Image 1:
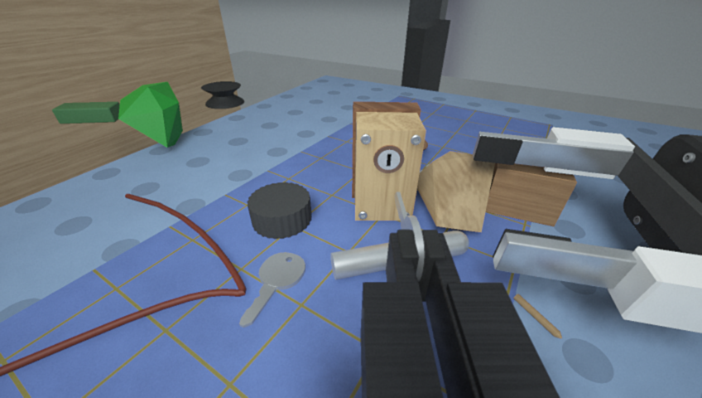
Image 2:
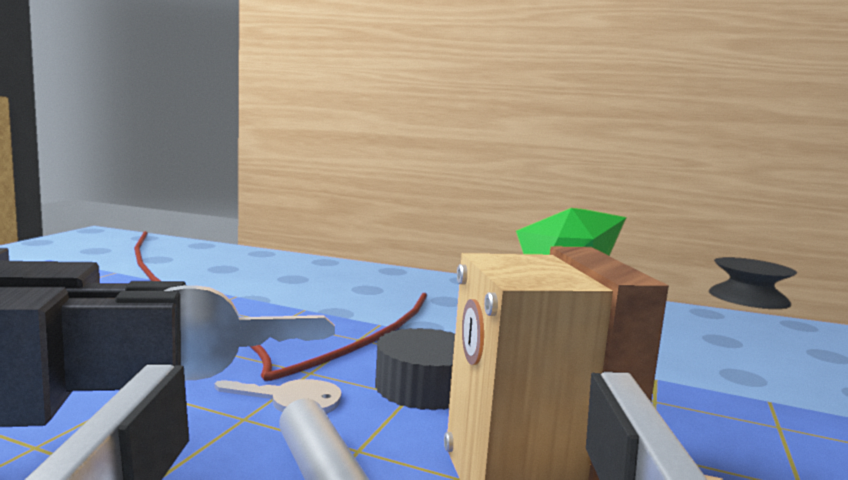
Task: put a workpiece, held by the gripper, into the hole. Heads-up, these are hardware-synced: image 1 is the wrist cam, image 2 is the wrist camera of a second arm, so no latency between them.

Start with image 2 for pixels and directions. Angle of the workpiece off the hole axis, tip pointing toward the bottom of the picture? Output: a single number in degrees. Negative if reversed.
-1

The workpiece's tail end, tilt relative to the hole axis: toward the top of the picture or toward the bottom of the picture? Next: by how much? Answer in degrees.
Down, 1°
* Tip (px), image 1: x=396, y=195
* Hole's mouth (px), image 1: x=388, y=160
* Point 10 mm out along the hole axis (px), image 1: x=390, y=167
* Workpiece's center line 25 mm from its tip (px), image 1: x=405, y=227
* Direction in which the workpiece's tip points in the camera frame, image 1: [-0.06, -0.59, 0.81]
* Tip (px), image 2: x=334, y=329
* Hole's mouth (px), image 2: x=470, y=331
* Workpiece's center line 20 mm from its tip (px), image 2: x=261, y=331
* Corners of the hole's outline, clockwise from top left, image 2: x=470, y=316, x=472, y=319, x=470, y=347, x=468, y=343
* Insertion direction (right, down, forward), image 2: [0.98, 0.02, 0.20]
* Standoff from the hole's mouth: 39.8 mm
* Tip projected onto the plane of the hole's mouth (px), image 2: x=470, y=328
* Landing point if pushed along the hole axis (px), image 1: x=388, y=158

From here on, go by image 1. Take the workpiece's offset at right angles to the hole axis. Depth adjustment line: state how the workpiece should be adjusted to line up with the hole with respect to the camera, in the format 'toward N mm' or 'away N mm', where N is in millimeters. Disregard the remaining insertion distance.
away 0.9 mm

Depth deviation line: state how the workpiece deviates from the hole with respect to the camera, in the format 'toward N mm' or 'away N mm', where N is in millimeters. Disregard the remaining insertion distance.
toward 0.9 mm
